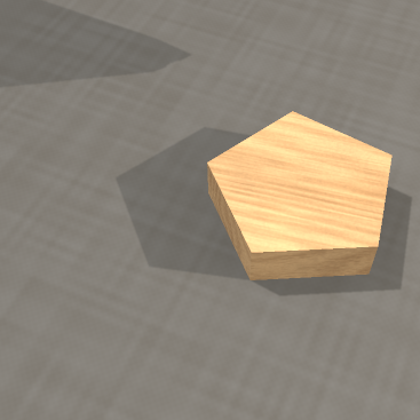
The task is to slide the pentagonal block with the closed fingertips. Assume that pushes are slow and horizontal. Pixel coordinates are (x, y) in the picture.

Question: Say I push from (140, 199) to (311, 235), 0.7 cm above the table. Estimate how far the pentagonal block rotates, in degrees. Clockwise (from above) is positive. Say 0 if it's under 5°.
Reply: -36
